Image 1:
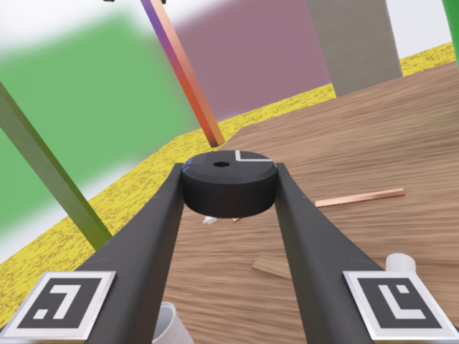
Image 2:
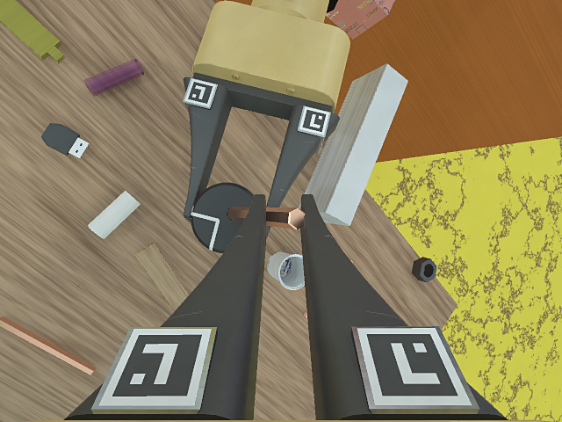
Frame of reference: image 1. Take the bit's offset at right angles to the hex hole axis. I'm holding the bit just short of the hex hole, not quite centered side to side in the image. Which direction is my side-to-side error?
Leftward.
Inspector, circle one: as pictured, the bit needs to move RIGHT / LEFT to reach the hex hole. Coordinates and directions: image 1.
Right
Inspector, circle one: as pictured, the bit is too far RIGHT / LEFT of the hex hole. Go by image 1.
Left
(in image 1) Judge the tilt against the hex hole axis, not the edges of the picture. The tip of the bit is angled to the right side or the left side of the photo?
It is angled to the right side.
